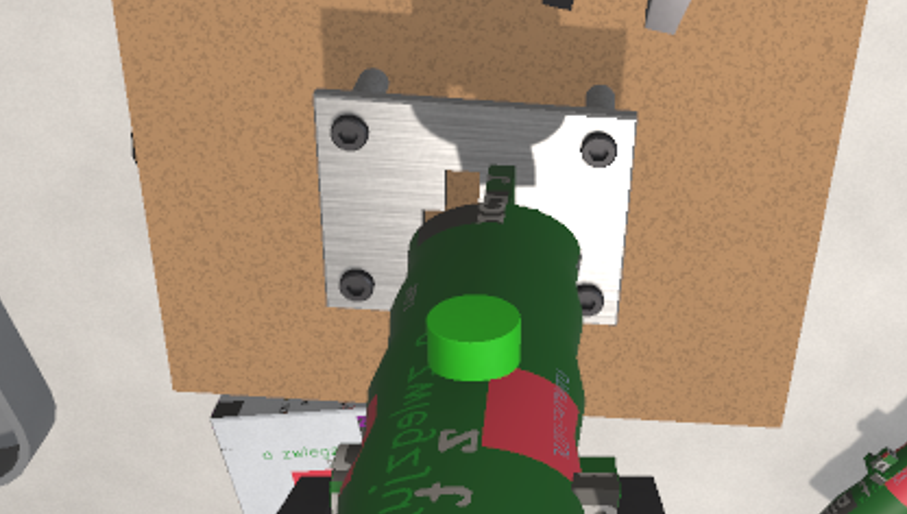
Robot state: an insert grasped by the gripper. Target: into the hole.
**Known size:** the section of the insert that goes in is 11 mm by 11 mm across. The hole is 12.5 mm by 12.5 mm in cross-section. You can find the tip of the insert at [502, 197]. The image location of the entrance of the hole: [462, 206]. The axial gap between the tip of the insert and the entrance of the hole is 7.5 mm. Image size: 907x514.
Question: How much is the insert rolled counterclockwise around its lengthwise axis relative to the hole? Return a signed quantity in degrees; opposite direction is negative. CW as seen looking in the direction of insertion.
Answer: +2.0

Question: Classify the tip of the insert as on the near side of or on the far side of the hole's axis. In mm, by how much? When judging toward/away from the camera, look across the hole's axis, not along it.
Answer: 7.4 mm to the near side

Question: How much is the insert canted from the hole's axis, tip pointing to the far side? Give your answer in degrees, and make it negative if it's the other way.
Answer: +4.8

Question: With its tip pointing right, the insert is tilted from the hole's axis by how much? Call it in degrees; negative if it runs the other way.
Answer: -1.0

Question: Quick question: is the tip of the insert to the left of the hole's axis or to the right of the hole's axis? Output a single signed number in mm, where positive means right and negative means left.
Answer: +5.8

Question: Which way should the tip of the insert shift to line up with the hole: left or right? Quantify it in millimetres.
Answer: 5.8 mm left

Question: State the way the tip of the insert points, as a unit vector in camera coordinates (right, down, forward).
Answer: [-0.03, -0.43, 0.90]

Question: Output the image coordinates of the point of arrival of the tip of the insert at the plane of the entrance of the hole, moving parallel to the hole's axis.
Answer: [506, 173]
